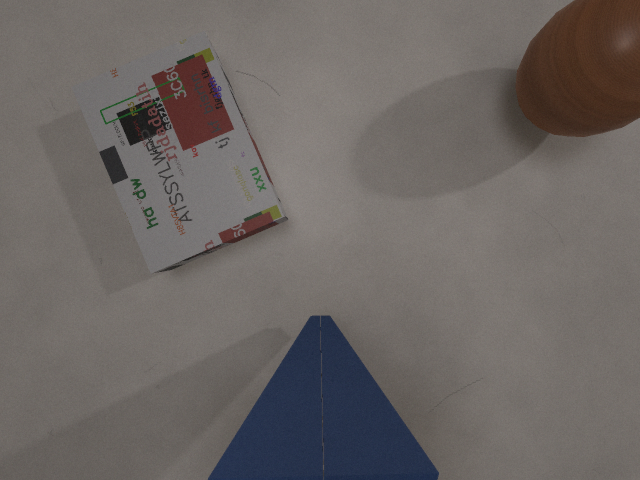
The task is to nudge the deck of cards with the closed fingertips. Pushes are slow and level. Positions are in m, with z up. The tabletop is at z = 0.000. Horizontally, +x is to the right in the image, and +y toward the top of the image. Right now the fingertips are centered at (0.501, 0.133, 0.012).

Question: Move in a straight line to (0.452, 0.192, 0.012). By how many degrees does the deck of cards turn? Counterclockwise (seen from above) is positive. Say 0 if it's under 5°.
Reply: 0

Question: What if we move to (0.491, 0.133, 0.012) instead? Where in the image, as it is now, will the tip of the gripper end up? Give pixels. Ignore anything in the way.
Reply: (299, 320)

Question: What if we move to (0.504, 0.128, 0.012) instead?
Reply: (326, 332)
